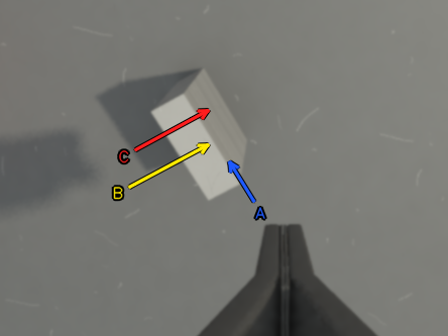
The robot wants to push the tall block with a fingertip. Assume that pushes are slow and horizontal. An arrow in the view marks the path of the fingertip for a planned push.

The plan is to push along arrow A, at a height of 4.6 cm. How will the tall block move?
It slides along with almost no turn.
